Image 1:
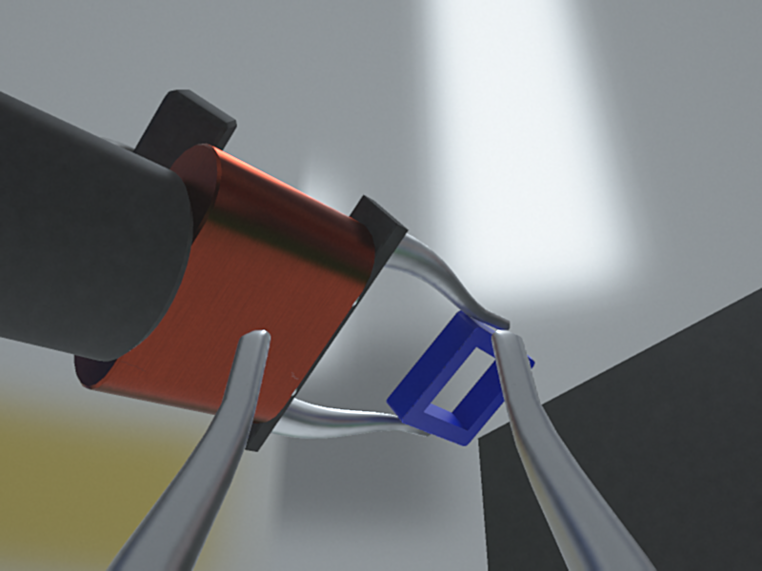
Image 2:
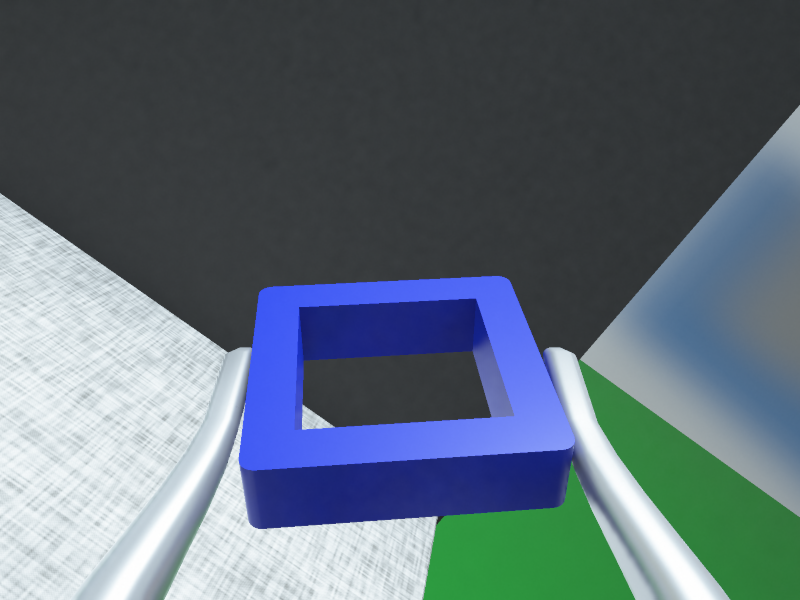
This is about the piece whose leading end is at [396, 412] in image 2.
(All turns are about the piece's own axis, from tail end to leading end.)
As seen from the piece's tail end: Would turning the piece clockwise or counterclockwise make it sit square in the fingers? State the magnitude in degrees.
5.3° clockwise
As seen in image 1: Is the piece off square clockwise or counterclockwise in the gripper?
clockwise
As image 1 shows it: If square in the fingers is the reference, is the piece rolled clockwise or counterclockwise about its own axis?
clockwise
